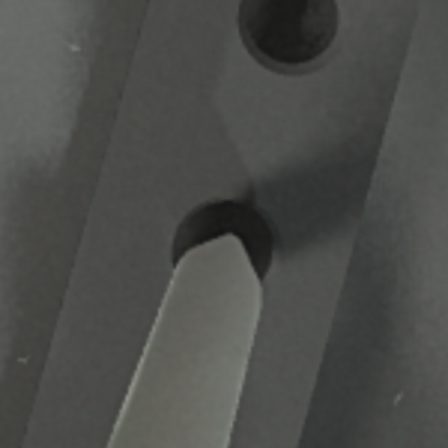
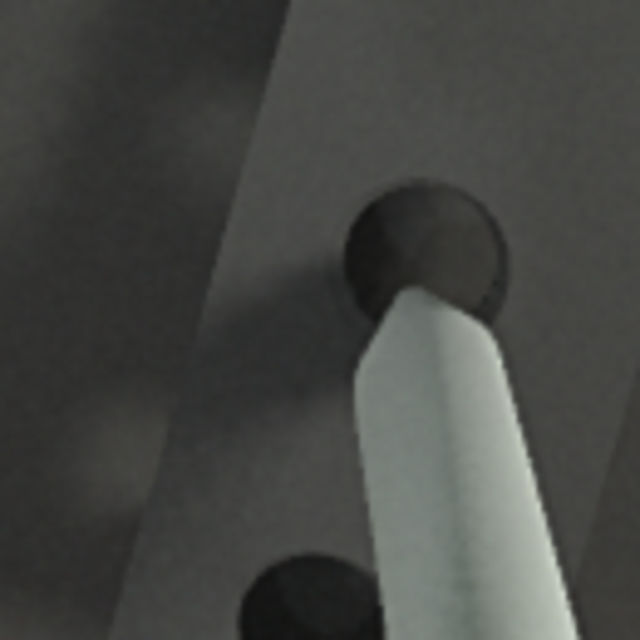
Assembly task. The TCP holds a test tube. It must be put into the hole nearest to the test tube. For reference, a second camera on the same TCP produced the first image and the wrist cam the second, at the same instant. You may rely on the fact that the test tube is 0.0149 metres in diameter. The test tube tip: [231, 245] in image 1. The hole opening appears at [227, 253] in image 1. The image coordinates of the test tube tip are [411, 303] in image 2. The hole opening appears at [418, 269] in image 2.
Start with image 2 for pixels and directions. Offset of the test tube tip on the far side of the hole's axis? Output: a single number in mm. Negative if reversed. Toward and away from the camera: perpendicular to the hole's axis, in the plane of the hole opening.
2.7

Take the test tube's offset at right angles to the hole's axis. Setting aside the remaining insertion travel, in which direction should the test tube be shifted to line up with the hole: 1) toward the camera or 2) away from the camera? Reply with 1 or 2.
1

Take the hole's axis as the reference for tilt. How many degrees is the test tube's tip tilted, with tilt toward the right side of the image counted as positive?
-14°

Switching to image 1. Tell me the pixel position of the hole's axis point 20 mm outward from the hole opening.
[236, 329]

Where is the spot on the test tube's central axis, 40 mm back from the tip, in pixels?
[182, 403]

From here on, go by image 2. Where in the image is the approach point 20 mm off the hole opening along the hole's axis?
[392, 384]

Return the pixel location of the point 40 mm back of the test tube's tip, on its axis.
[469, 579]

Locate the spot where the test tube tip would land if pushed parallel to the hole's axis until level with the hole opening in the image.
[414, 292]

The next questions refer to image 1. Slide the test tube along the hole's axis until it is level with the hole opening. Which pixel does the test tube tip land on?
[230, 238]

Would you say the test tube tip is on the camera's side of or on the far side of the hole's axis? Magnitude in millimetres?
camera's side, 2.6 mm

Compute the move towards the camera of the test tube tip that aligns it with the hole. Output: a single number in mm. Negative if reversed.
-2.6
